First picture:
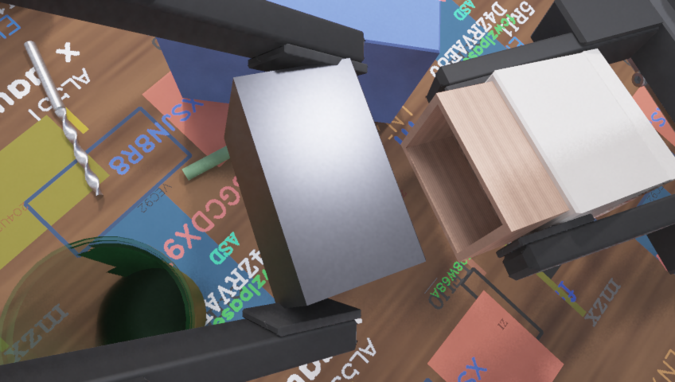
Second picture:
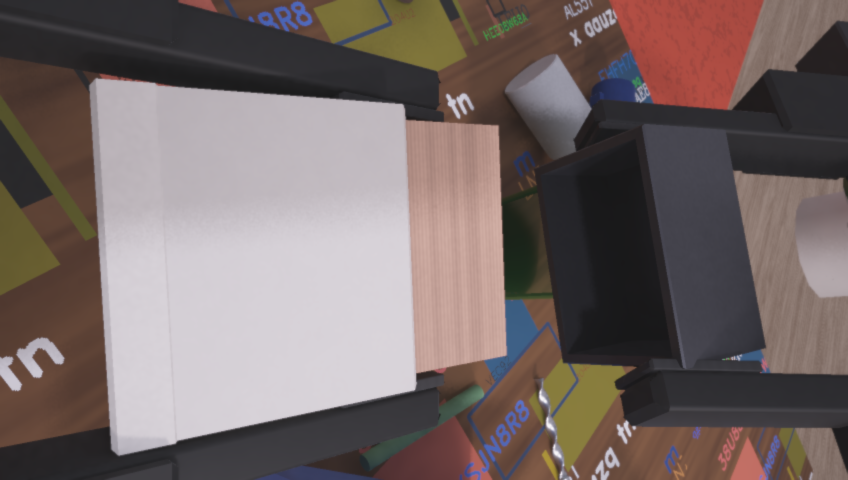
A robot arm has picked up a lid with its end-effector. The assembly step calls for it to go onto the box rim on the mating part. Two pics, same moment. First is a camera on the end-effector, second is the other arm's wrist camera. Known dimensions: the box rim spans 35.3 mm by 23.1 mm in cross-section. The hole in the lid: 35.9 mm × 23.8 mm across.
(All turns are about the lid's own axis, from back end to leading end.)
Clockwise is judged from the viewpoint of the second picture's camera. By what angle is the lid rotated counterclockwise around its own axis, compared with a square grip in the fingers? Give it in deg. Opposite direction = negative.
-17

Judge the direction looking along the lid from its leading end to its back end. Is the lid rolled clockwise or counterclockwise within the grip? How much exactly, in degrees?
Clockwise, 17°

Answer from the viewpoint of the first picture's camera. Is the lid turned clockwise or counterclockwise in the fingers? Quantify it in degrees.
Counterclockwise, 17°

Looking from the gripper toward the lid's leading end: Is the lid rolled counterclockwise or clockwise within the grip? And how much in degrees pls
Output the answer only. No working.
Counterclockwise, 17°

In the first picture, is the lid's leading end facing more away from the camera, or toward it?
Away

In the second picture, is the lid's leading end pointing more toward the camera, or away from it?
Toward
